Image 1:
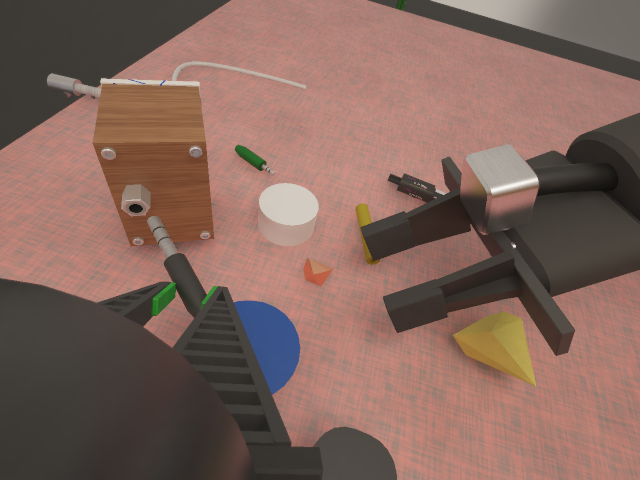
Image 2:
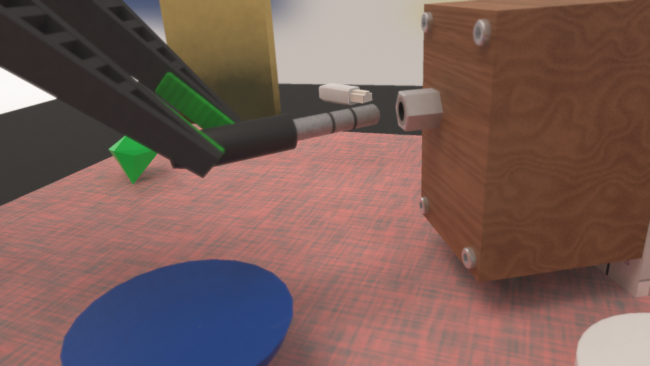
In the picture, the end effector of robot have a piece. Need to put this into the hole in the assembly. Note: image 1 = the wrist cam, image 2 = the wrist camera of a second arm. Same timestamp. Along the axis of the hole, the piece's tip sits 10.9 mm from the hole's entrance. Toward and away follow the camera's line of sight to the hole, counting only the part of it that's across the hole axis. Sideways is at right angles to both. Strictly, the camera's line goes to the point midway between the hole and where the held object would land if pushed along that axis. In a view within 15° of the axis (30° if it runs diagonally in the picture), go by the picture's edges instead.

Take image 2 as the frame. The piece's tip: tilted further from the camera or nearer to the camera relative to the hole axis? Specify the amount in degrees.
18° further
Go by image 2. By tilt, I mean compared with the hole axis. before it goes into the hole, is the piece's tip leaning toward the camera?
no
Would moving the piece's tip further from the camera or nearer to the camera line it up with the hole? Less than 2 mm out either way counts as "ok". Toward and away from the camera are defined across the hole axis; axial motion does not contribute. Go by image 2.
Further
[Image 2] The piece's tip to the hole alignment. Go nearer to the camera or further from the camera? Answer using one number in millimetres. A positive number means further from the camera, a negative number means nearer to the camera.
+9.0
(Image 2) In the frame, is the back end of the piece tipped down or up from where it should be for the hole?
down
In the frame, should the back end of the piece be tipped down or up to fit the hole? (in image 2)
up
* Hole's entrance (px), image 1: (135, 208)
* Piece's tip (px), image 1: (152, 219)
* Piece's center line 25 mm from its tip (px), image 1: (171, 253)
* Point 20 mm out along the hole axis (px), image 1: (134, 237)
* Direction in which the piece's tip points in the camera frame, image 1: [-0.56, -0.70, 0.44]
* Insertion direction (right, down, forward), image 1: [-0.27, -0.77, 0.57]
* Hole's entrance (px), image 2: (401, 111)
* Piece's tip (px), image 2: (376, 113)
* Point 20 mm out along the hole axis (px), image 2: (342, 117)
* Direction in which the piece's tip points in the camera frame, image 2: [0.88, -0.23, 0.42]
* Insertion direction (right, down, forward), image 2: [0.99, -0.12, 0.13]
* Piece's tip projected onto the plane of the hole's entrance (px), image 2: (409, 110)
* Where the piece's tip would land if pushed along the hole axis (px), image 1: (152, 204)
